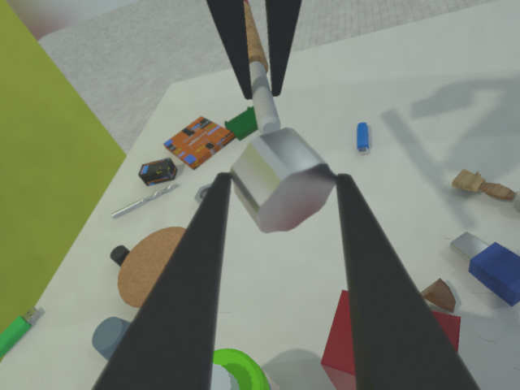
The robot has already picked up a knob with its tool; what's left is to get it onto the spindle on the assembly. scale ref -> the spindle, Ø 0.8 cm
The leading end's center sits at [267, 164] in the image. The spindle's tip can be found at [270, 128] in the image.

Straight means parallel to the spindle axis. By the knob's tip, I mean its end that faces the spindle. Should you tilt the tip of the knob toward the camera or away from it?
away
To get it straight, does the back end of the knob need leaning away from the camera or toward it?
Toward the camera
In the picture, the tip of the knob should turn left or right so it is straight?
right
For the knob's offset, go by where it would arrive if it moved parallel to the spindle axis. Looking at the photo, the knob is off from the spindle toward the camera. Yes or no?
Yes
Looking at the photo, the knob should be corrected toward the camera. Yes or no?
No
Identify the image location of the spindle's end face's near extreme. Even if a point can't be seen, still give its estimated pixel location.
[268, 122]
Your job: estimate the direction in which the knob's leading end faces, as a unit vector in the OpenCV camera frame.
[-0.49, -0.67, 0.56]
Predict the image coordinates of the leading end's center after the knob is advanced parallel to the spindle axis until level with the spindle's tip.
[255, 108]
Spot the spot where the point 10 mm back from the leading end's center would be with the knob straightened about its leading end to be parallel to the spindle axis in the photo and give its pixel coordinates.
[273, 189]
